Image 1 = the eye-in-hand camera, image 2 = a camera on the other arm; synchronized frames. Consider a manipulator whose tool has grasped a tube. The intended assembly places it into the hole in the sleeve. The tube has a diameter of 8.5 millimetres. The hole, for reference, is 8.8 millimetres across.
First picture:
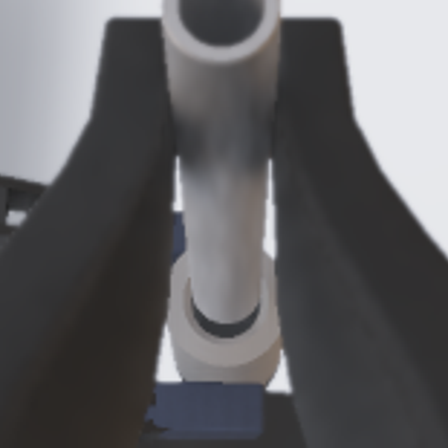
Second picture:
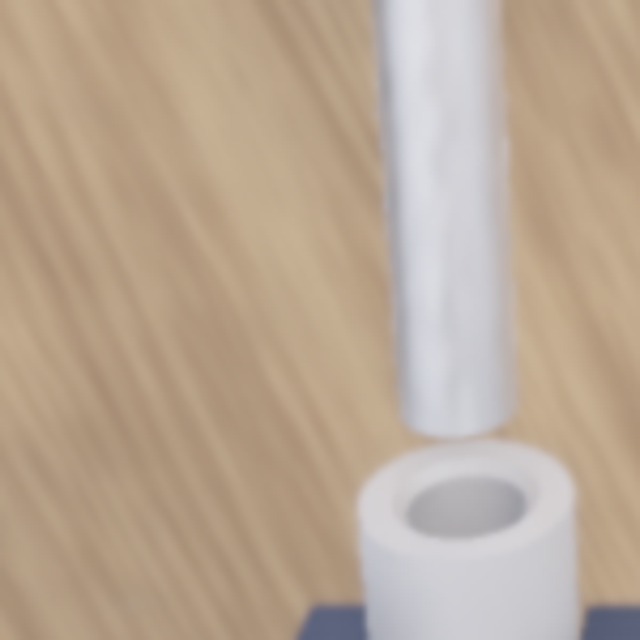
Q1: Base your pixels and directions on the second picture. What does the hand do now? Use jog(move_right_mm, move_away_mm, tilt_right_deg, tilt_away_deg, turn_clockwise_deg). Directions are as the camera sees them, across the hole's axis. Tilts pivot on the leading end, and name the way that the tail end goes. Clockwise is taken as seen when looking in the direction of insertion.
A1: jog(0.1, -0.1, 0, 0, 0)
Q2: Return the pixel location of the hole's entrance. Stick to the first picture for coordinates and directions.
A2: x=226, y=299
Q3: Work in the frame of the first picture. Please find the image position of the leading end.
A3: x=226, y=286
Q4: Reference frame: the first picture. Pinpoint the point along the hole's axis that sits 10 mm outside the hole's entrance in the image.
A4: x=225, y=283
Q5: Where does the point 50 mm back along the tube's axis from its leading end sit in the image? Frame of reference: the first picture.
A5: x=224, y=183
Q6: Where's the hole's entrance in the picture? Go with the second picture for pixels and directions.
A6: x=466, y=497
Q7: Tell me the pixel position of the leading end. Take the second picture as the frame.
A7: x=459, y=405
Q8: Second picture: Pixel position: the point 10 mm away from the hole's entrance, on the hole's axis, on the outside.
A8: x=458, y=376
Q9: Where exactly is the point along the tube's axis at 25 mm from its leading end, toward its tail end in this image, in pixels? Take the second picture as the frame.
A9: x=440, y=79
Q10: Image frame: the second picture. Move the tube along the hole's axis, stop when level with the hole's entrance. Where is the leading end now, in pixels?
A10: x=464, y=496
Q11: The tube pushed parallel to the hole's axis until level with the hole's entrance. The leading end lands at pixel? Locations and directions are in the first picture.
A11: x=226, y=298
